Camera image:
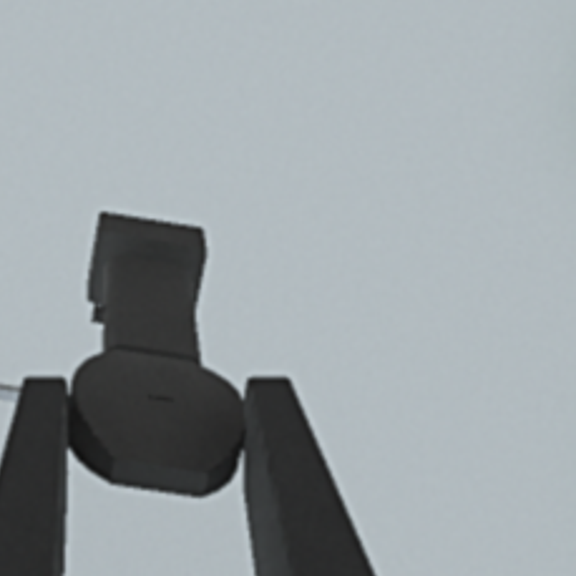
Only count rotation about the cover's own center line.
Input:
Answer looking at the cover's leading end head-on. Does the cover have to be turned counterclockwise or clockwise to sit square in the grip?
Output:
clockwise
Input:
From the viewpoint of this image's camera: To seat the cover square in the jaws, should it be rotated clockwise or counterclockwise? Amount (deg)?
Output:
counterclockwise, 10°
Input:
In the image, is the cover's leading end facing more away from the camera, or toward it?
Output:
away
